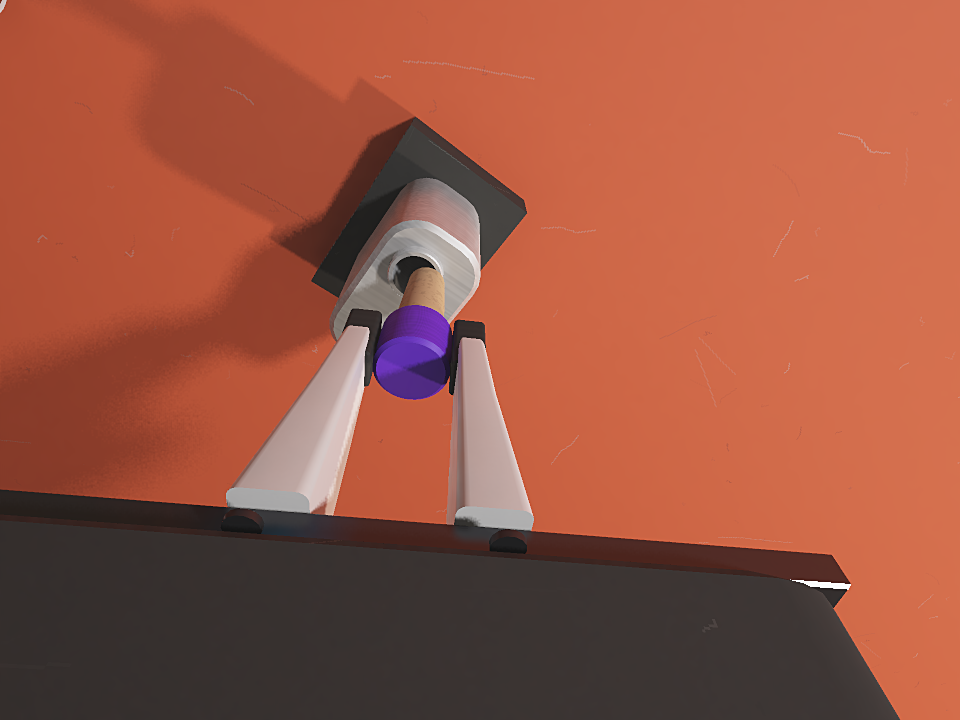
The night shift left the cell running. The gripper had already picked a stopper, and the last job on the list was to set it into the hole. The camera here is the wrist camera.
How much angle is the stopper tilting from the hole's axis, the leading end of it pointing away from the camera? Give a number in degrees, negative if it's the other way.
-1

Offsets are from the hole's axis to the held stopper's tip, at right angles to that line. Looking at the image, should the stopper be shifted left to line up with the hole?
Yes

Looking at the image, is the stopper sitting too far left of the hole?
No

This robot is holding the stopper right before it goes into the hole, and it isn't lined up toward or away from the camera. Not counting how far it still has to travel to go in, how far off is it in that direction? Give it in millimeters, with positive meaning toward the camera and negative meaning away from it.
-1 mm

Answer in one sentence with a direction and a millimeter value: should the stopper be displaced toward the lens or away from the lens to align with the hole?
It should be displaced 1 mm toward the lens.

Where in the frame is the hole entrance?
(415, 277)

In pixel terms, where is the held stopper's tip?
(426, 283)

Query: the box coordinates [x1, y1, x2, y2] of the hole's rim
[392, 255, 437, 297]

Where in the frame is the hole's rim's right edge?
(437, 281)

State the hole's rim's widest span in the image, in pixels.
46 px

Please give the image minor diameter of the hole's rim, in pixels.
41 px

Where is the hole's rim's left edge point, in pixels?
(392, 272)

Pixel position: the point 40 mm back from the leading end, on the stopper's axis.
(412, 360)

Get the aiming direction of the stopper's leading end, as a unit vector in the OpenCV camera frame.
[0.00, -0.56, 0.83]

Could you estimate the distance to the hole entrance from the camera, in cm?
16.6 cm

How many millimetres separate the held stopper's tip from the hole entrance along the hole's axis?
0 mm

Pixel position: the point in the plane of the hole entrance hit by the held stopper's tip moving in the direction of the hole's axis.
(426, 283)

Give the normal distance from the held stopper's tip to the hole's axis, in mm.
4 mm
